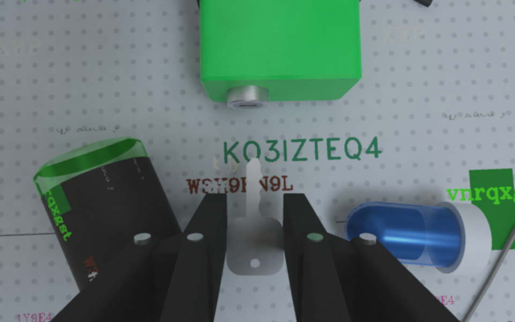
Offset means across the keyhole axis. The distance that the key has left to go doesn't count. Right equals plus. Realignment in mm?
-2.6 mm
